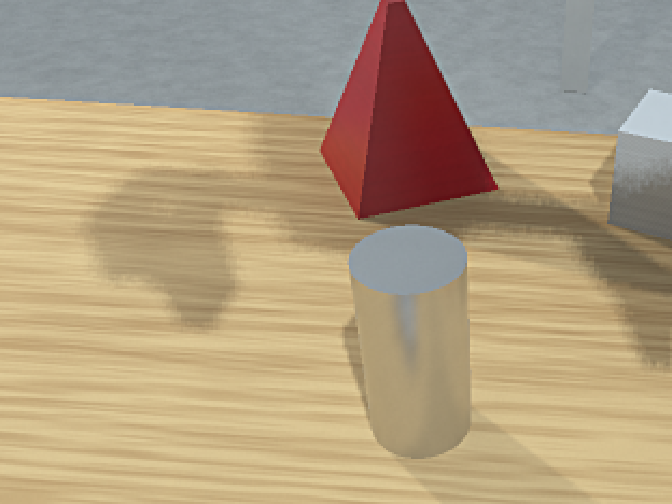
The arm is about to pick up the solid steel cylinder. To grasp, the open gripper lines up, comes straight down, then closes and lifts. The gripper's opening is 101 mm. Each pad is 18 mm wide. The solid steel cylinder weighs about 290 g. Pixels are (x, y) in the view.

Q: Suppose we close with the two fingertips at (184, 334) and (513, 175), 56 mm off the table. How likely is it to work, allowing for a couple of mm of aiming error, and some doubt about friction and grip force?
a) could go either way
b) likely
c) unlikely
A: a
